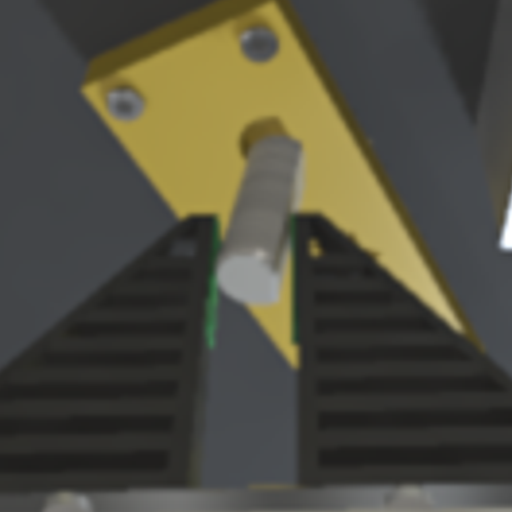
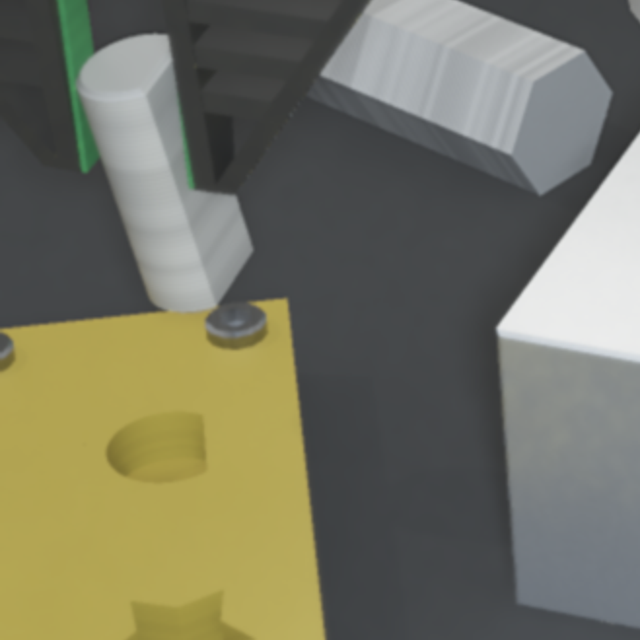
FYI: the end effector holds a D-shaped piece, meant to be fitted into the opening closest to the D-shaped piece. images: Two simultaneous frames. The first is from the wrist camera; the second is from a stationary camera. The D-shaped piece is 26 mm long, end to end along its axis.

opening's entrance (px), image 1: (272, 144)
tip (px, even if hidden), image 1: (284, 161)
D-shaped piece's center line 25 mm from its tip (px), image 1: (254, 275)
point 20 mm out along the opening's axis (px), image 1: (269, 217)
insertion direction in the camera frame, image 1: [-0.01, -0.64, 0.77]
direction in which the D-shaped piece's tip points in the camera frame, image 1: [0.15, -0.69, 0.71]
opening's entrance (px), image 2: (168, 446)
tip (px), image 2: (206, 282)
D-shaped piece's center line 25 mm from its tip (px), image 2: (136, 72)
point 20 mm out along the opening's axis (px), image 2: (146, 280)
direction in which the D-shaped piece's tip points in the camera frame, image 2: [0.16, 0.82, 0.56]
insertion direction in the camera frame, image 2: [0.00, 0.84, 0.54]
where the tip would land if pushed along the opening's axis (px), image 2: (221, 407)
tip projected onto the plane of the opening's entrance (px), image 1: (285, 108)

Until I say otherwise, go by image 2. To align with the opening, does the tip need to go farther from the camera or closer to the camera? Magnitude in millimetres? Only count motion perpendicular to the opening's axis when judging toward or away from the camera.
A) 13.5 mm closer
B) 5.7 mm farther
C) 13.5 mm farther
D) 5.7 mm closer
D

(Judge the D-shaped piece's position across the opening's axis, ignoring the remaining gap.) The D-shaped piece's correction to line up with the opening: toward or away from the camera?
Toward

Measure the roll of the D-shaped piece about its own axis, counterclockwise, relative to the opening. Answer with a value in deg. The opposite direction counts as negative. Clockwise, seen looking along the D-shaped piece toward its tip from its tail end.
-26.1

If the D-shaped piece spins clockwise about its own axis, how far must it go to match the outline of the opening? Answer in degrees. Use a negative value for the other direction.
-26.1

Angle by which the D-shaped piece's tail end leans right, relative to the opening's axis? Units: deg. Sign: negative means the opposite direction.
-9.8

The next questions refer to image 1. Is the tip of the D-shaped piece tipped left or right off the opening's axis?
right

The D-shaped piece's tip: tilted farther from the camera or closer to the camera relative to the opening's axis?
closer

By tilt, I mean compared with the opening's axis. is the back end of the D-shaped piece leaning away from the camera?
yes
